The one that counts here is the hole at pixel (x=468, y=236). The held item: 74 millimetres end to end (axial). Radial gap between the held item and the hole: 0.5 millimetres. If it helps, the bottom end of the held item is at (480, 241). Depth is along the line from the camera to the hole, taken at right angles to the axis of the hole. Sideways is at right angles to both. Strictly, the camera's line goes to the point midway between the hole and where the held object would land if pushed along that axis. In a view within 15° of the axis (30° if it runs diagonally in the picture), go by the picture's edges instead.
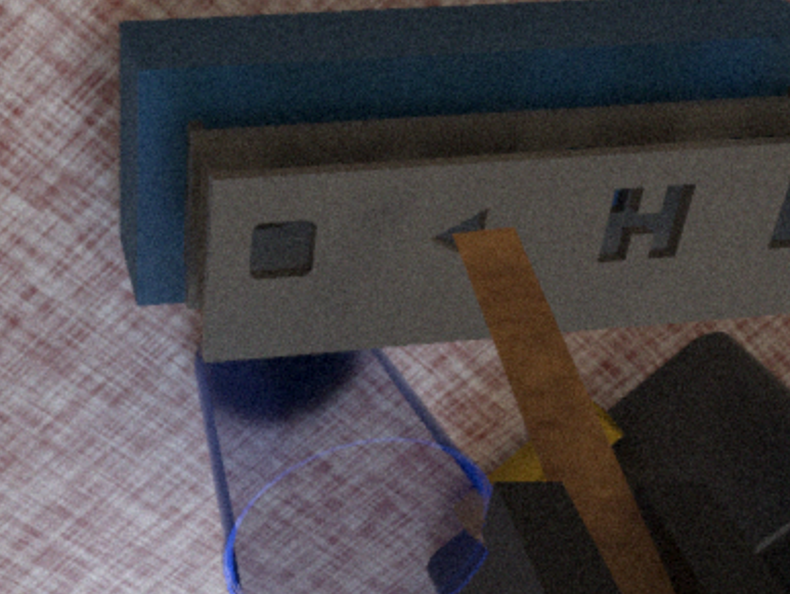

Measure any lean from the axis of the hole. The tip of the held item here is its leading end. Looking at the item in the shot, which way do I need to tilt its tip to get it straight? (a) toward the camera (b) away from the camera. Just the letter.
b

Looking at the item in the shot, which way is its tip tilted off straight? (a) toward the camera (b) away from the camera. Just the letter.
a

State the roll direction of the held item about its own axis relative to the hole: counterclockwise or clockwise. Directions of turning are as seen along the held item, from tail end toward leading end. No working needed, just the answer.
clockwise

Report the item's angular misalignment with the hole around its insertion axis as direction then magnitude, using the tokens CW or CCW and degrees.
CW 22

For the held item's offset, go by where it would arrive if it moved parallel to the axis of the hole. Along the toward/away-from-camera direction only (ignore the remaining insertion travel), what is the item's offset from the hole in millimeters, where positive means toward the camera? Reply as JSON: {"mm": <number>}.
{"mm": 17.2}

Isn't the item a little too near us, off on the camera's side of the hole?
Yes

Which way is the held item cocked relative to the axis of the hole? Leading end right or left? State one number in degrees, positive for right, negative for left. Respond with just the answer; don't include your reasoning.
15

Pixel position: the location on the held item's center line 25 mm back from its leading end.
(529, 361)

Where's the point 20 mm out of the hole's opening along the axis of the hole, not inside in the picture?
(514, 291)

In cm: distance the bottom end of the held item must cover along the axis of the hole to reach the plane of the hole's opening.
2.28 cm

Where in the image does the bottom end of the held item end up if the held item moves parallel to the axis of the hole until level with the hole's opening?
(429, 181)

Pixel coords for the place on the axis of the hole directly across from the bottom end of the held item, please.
(521, 299)
